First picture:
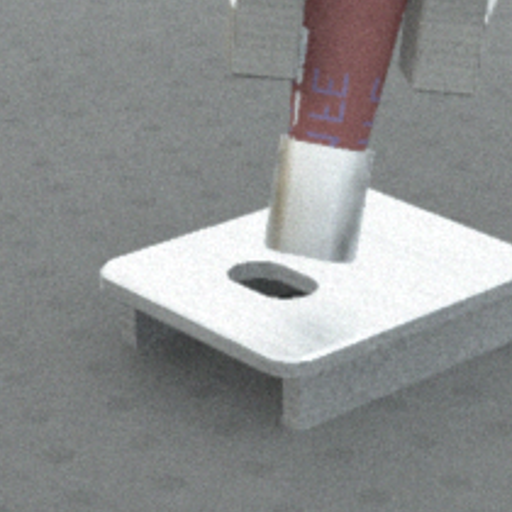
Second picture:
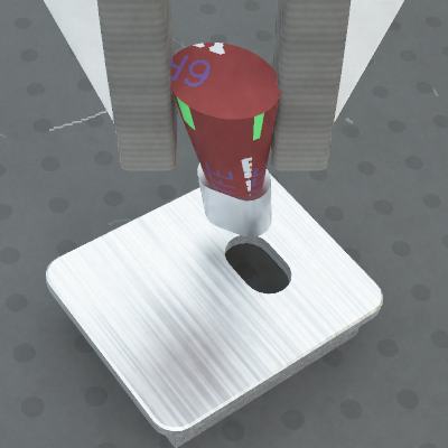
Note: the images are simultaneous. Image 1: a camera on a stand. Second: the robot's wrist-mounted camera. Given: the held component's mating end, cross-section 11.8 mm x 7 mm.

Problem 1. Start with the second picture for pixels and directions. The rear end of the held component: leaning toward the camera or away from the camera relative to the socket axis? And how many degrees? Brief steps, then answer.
If it were straight, the held component would be seen about 40° from end-on
It's seen about 26° from end-on
Its rear end leans 40 - 26 = 14° toward the camera, so its tip points away from the camera
Final answer: 14° toward

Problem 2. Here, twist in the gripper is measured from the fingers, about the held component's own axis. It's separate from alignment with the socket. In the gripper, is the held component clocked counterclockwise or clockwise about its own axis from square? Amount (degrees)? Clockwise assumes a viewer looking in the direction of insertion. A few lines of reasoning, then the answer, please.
Across its tip, its midline runs from [208, 204] to [268, 226]
Square in the fingers, that would run from [205, 216] to [271, 214]
So it's rolled about 24° clockwise
Final answer: 24° clockwise

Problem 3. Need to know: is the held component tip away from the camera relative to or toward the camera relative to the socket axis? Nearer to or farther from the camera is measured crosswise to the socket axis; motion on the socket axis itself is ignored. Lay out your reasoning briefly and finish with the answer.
The second picture: tip at [238, 215], socket at [258, 263]
The first picture: tip at [309, 254], socket at [272, 279]
Let g be the gap along the axis, d the offset away from the second picture's camera, and s the offset to the right in the second picture
s ≈ -4.9 mm
In the second picture it looks 7.2 mm out along the axis: 0.61 g + 0.79 d + 0.02 s = 7.2
In the first picture it looks 3.1 mm out along the axis: 0.91 g - 0.4 d + 0.03 s = 3.1
Solving: g = 5.7 mm, d = 4.8 mm
Final answer: away

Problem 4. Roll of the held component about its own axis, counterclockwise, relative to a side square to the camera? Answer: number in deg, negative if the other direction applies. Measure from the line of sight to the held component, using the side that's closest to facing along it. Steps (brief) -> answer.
Across its tip, its midline runs from [208, 204] to [268, 226]
Square to the camera, that would run from [206, 218] to [271, 211]
So it's rolled about 29° clockwise
Final answer: -29

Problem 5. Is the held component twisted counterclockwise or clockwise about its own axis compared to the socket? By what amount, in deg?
29° counterclockwise

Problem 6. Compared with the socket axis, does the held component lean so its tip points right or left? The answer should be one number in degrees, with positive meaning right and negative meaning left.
+7

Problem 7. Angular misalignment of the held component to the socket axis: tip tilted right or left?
right
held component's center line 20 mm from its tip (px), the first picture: [335, 93]
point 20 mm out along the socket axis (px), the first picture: [273, 130]
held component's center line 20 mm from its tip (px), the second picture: [231, 155]
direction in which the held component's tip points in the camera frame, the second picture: [0.07, 0.36, 0.93]
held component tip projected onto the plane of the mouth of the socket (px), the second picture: [234, 236]
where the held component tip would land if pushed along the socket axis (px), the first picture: [308, 296]
